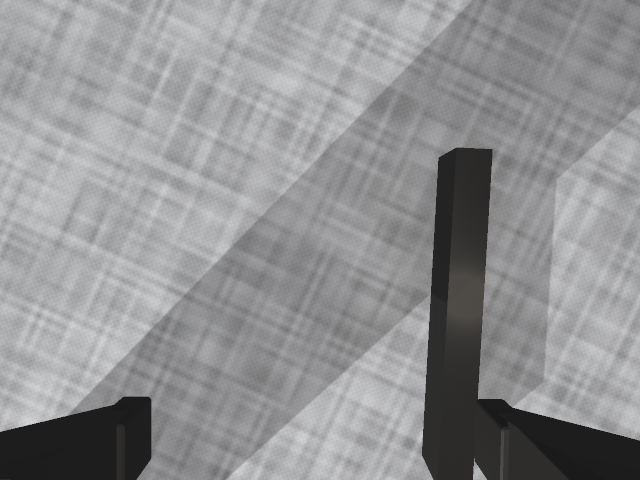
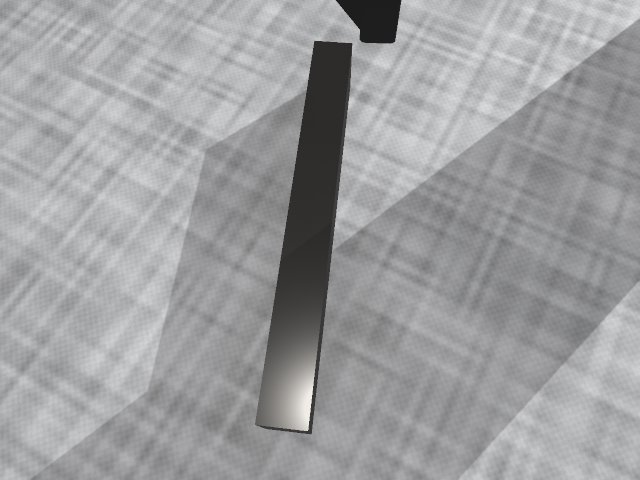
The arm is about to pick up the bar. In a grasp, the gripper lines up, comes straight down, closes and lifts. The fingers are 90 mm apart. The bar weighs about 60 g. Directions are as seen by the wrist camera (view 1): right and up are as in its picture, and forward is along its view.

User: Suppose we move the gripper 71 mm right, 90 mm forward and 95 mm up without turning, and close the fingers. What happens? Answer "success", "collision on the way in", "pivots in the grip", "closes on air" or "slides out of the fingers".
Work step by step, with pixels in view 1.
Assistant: Open fingertips: (368, 153) and (549, 155)
Their height above the table: 4 mm
Way in: clear.
The fingers overlap it by 23 mm from their tips.
Width at the pads: 16 mm
Once gripped, the pads press on it head-on.
Weight: about 60 g
Center of mass: (454, 314), 75 mm horizontally from the middle of where it's gripped
The pads can hold that.
Answer: success

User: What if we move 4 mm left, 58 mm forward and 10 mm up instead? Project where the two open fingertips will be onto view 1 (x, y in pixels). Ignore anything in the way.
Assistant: (199, 341) and (413, 343)

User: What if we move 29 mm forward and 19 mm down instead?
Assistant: (185, 445) and (443, 447)

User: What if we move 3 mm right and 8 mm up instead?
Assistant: (163, 398) and (485, 401)

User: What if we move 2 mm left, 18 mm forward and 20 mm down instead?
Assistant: (168, 465) and (446, 466)

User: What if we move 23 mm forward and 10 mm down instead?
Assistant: (180, 426) and (448, 428)

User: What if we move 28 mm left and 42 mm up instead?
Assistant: (51, 279) and (374, 282)

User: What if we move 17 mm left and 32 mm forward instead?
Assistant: (142, 386) and (394, 388)

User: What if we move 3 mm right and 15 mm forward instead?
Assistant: (180, 406) and (466, 408)
